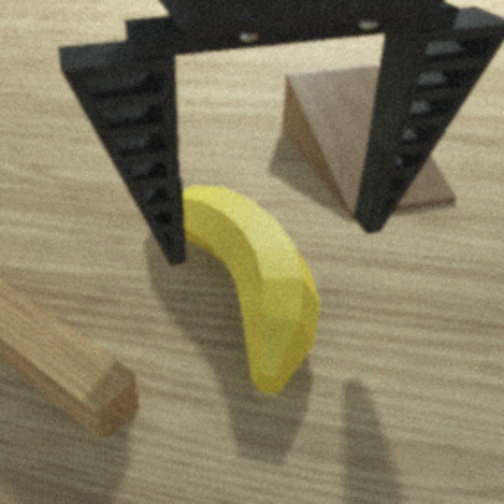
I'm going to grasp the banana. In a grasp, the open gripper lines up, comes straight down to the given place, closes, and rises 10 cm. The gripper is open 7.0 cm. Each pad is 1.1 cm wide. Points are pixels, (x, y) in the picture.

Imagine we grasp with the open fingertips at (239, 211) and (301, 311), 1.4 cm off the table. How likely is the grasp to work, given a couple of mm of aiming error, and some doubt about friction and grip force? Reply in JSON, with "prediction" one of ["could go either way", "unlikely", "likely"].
{"prediction": "unlikely"}
